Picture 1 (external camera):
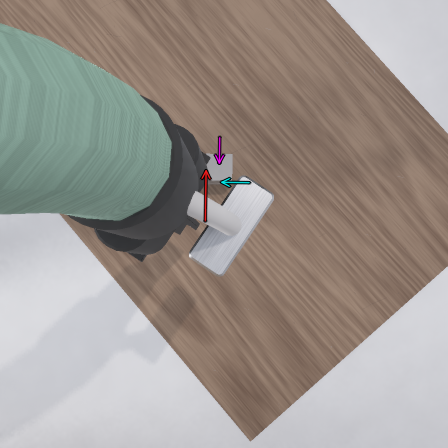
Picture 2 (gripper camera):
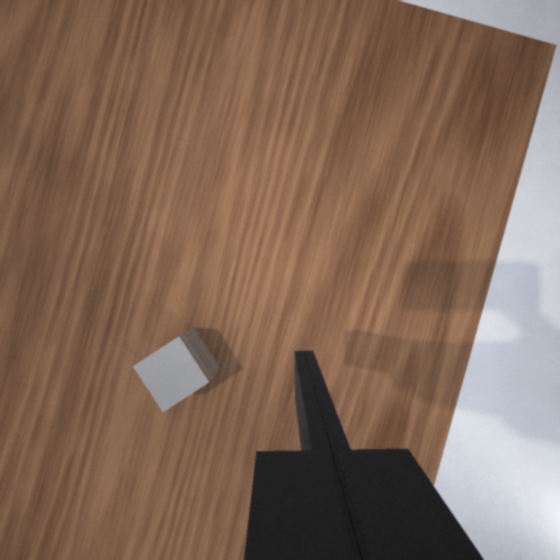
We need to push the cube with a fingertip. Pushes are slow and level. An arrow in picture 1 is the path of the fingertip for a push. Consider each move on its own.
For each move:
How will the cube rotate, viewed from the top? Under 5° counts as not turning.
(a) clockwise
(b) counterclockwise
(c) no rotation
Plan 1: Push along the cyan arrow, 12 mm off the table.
a
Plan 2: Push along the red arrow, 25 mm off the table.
a
